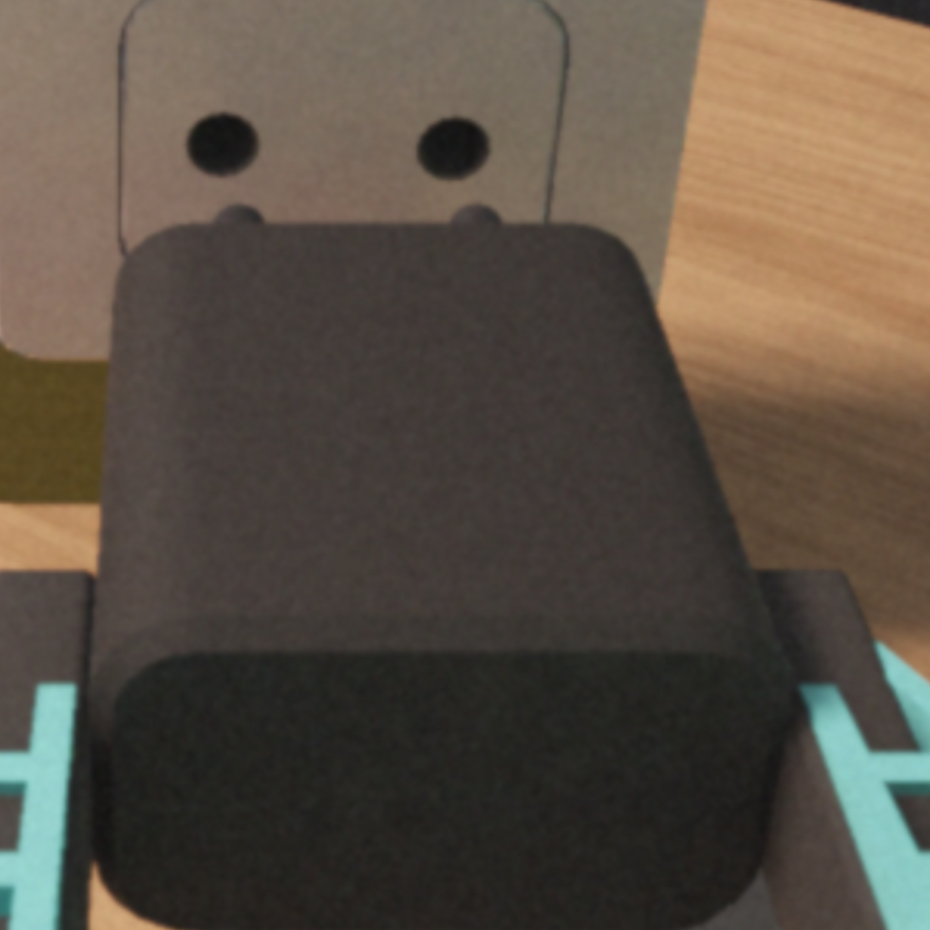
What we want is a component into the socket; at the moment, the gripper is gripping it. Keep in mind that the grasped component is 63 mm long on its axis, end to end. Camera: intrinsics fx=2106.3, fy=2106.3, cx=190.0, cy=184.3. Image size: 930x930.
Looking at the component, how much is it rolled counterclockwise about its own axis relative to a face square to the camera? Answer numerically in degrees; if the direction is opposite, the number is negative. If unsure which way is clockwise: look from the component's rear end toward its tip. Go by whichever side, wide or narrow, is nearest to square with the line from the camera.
-9
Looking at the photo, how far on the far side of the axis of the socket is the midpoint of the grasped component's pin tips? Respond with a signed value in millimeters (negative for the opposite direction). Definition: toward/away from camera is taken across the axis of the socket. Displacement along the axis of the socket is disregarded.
+3.8
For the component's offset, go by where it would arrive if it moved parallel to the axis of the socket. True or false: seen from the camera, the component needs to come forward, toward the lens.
True
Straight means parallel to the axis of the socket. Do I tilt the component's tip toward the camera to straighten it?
Yes.
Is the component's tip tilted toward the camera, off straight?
No.
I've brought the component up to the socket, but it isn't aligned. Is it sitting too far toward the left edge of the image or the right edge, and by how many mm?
The right edge, 0.7 mm
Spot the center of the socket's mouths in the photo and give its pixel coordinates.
(338, 147)
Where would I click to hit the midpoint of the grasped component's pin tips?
(356, 224)
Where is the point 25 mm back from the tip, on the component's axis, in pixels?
(381, 401)
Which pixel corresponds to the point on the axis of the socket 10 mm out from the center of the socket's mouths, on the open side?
(346, 210)
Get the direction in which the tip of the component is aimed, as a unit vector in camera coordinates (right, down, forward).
[0.00, -0.48, 0.88]
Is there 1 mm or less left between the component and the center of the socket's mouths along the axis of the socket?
No
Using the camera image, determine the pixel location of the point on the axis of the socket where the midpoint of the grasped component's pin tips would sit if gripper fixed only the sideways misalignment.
(343, 185)
